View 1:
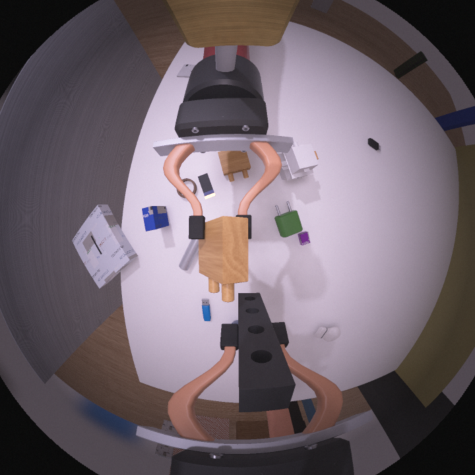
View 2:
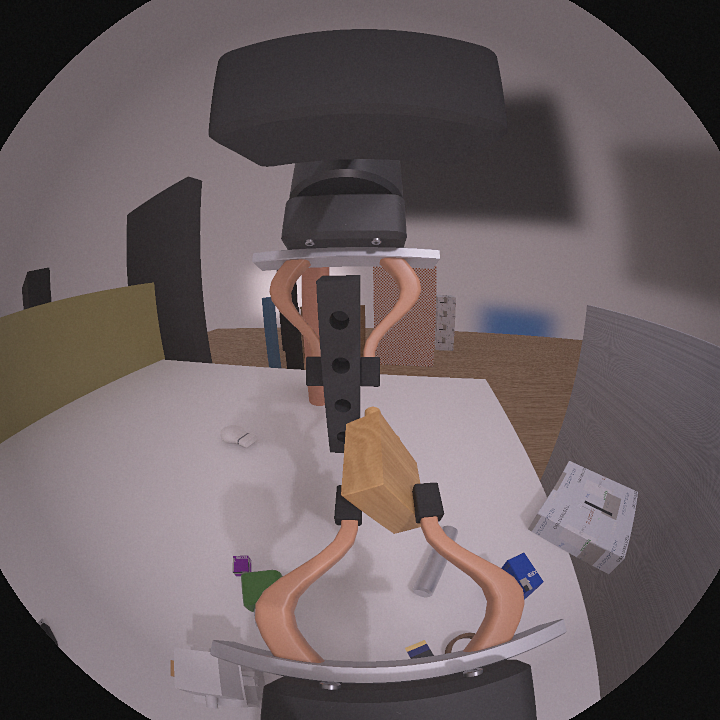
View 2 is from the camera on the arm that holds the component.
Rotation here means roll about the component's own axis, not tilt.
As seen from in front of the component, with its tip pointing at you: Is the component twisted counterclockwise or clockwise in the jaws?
Clockwise

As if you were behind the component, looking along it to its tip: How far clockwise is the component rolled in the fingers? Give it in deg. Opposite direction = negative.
-30

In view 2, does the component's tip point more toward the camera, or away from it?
Away

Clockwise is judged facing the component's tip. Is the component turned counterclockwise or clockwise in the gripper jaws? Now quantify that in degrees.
Clockwise, 30°

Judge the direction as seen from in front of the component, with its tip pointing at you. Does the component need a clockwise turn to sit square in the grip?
No
